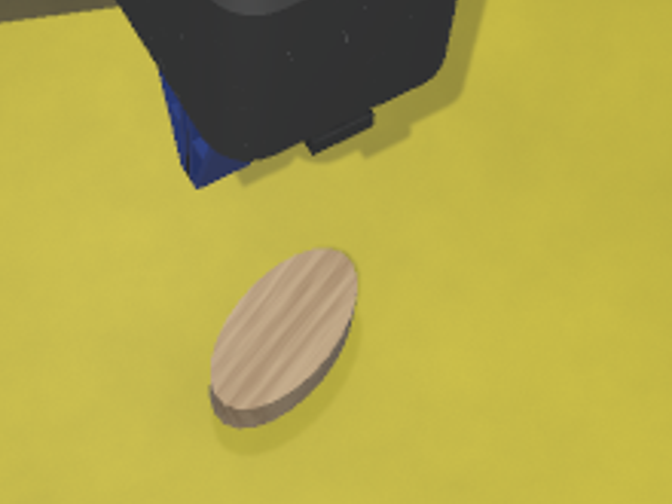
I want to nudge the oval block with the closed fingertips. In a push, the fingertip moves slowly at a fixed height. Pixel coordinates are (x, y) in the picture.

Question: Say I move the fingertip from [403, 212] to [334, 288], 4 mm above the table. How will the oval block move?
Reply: It slides along with almost no turn.
